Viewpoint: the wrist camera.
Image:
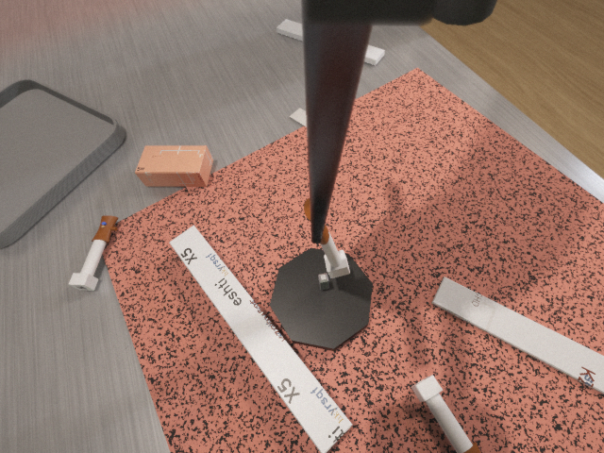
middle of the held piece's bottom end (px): (338, 267)
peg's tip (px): (323, 277)
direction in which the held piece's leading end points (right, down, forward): [0.31, 0.58, 0.76]
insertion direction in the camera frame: [0.08, 0.49, 0.87]
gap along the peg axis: 5.7 mm
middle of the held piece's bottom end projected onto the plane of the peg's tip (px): (338, 271)
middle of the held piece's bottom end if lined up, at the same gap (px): (323, 273)

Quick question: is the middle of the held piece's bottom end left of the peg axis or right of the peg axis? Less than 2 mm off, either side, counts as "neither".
right

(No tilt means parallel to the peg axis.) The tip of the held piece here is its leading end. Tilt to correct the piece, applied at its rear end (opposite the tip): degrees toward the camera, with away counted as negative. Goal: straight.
7°

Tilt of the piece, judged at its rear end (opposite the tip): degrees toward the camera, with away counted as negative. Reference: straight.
-7°

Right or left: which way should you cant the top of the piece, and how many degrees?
Right, 14 degrees

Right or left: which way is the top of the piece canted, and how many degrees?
Left, 14 degrees

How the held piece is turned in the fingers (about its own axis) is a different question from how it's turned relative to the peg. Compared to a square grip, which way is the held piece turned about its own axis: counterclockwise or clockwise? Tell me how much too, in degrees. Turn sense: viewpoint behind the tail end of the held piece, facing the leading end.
counterclockwise, 10°

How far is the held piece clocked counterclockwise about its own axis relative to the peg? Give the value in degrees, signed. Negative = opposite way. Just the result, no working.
-2

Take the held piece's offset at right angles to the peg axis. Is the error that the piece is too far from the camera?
Yes

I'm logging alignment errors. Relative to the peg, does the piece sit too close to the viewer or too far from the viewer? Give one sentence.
It sits too far from the viewer.
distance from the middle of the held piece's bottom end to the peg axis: 10.4 mm
